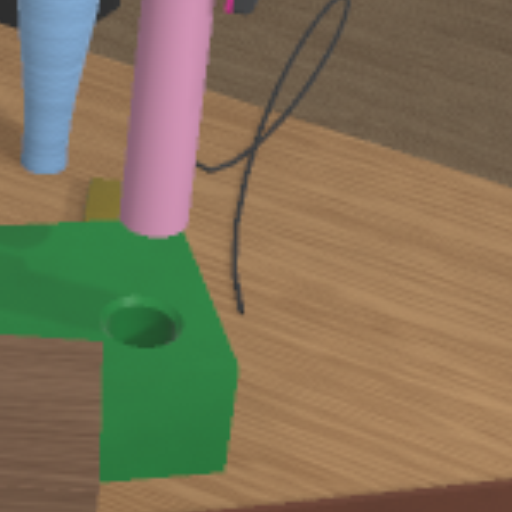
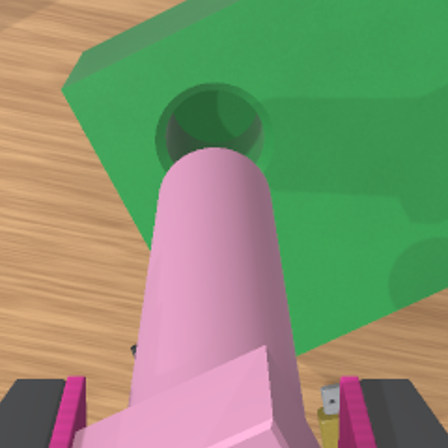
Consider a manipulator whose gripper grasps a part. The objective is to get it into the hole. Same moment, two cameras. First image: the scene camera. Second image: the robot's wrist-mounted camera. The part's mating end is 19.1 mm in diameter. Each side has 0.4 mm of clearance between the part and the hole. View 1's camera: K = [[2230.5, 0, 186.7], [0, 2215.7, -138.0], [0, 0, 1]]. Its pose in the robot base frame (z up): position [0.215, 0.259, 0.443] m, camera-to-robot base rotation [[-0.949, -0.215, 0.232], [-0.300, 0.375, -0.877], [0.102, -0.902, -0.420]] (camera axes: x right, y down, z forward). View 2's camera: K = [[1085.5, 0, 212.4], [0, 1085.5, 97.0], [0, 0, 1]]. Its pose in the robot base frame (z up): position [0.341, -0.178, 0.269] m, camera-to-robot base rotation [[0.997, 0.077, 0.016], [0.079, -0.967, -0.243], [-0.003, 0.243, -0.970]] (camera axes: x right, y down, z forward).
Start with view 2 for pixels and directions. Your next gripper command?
It's lined up and straight, so slide it straight in.
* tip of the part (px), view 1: (153, 217)
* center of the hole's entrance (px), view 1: (141, 321)
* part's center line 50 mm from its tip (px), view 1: (171, 61)
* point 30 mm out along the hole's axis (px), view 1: (151, 233)
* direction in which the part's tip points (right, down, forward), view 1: [-0.10, 0.90, 0.42]
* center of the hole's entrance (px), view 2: (214, 140)
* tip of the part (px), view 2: (214, 201)
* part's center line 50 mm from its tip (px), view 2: (215, 336)
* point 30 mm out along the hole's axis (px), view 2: (214, 189)
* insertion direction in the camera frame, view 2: [0.00, -0.24, 0.97]
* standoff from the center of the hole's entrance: 35 mm
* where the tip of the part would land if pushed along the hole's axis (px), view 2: (214, 142)
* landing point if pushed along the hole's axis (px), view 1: (141, 320)
